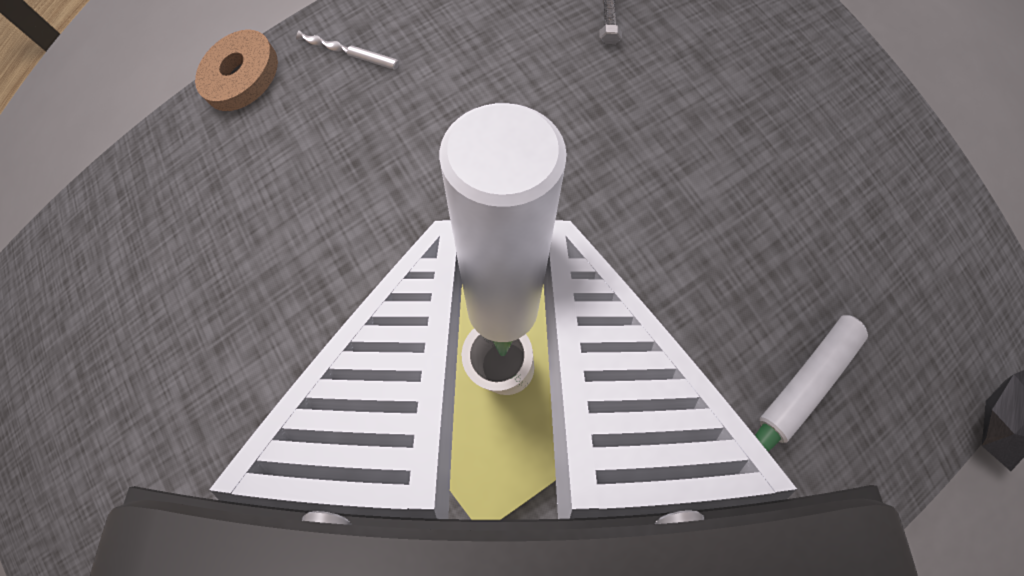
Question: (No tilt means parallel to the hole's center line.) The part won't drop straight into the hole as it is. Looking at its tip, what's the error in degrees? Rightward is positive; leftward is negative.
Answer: -4°
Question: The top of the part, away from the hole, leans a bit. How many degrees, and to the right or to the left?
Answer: 4° to the right
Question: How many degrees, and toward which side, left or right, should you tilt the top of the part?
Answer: 4 degrees, left
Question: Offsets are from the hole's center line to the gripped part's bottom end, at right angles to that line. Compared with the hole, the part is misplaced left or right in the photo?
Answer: Right
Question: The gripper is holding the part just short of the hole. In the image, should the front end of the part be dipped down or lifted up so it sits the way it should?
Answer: up
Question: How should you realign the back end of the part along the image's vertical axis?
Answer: Tilt it down
